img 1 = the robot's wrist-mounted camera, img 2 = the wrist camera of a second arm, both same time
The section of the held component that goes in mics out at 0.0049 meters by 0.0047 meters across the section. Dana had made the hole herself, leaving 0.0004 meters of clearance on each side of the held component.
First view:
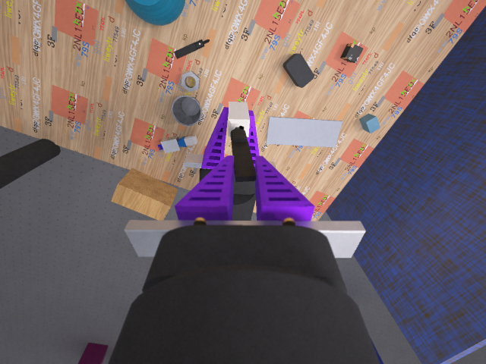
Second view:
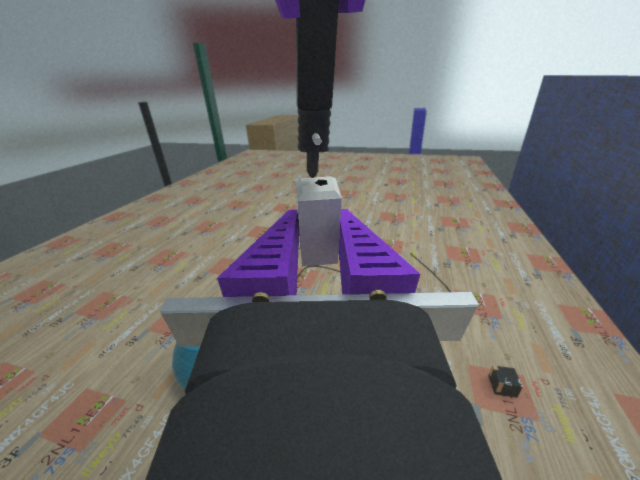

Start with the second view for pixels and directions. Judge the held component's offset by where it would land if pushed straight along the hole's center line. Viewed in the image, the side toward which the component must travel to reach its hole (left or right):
Right
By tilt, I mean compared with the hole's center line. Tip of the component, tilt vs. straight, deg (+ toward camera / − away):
3°
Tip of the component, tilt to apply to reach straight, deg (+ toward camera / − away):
-3°
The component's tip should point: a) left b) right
b
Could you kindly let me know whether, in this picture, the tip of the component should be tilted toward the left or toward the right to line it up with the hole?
The tip should be tilted toward the right.
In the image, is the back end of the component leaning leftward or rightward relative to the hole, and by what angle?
Rightward, 3°
